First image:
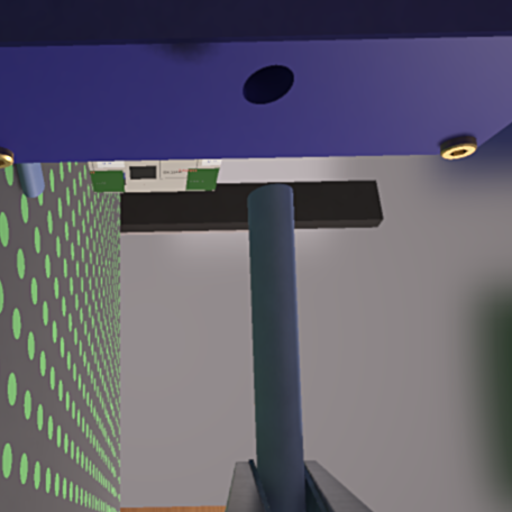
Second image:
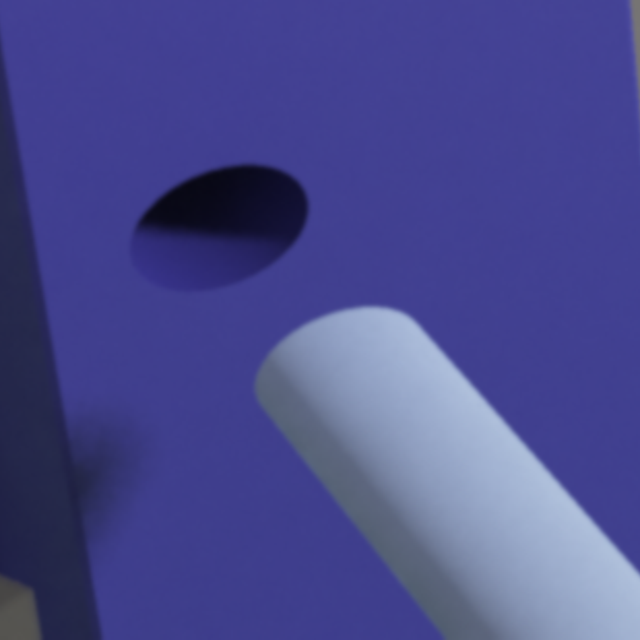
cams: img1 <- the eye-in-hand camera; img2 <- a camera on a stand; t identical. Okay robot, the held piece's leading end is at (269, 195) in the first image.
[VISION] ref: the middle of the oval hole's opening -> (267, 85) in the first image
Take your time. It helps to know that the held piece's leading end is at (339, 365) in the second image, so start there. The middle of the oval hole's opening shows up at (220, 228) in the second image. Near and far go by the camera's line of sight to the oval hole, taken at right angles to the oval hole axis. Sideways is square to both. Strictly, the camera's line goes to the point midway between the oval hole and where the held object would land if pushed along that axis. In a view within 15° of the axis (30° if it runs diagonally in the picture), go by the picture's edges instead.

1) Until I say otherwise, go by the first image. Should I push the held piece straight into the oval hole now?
Yes. It's lined up and straight, so slide it straight in.
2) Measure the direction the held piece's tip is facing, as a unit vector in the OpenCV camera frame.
[-0.02, -1.00, 0.09]
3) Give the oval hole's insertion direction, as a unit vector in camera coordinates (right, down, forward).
[-0.02, -1.00, 0.09]
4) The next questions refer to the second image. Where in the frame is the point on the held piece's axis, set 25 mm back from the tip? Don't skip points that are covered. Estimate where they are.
(526, 588)
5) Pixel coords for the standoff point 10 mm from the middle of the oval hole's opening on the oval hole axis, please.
(282, 302)
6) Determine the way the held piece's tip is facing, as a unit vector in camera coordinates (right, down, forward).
[-0.44, -0.39, 0.81]
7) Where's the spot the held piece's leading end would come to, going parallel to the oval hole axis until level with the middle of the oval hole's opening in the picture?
(226, 231)
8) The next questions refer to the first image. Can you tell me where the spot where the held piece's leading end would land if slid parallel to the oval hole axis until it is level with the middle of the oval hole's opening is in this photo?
(265, 87)
